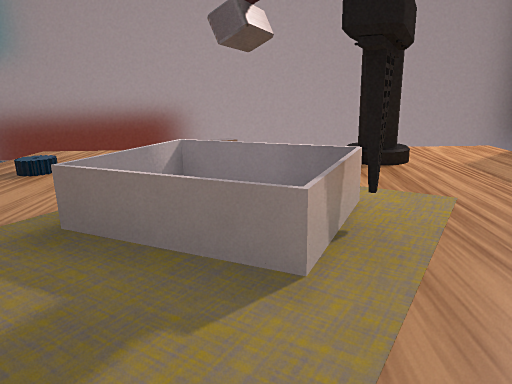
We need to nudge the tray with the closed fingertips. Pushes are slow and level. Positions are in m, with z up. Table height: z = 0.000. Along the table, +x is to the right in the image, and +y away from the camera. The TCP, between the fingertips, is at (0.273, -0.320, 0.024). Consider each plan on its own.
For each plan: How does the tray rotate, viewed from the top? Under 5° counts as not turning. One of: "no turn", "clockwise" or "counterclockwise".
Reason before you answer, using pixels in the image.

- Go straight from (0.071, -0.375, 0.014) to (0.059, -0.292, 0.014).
Center of mass: (222, 195)
Path: (79, 235) to (110, 199)
Looking along the push, its line passes 0.094 m left of the center of mass.
Pushing on the left turns it clockwise.
Answer: clockwise

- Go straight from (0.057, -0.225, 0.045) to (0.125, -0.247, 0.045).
Center of mass: (222, 195)
Path: (129, 150) to (194, 152)
Looking along the push, its line passes 0.034 m left of the center of mass.
Pushing on the left turns it clockwise.
Answer: clockwise

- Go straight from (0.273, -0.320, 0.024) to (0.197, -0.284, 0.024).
Center of mass: (222, 195)
Path: (372, 191) to (272, 182)
Looking along the push, its line passes 0.026 m right of the center of mass.
Pushing on the right turns it counterclockwise.
Answer: counterclockwise

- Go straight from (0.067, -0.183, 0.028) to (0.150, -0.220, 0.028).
Center of mass: (222, 195)
Path: (152, 160) to (224, 164)
Looking along the push, its line passes 0.065 m left of the center of mass.
Pushing on the left turns it clockwise.
Answer: clockwise

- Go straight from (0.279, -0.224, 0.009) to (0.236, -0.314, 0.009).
Center of mass: (222, 195)
Path: (349, 181) to (324, 209)
Looking along the push, its line passes 0.083 m left of the center of mass.
Pushing on the left turns it clockwise.
Answer: clockwise

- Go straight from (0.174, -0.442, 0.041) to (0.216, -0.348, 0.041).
Center of mass: (222, 195)
Path: (234, 231) to (304, 180)
Looking along the push, its line passes 0.079 m right of the center of mass.
Pushing on the right turns it counterclockwise.
Answer: counterclockwise
